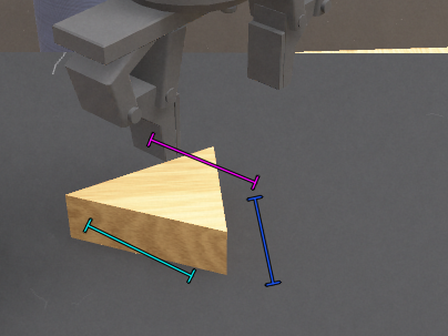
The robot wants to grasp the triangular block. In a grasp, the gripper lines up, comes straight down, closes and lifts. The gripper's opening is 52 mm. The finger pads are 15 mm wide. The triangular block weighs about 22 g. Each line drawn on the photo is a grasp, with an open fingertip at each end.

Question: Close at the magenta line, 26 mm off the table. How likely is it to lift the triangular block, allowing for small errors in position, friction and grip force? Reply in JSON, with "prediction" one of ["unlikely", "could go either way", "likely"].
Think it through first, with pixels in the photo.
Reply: Open fingertips: [150, 139] and [255, 182]
Way in: clear.
Between the pads: nothing. They close 5 mm short of it.
Answer: {"prediction": "unlikely"}
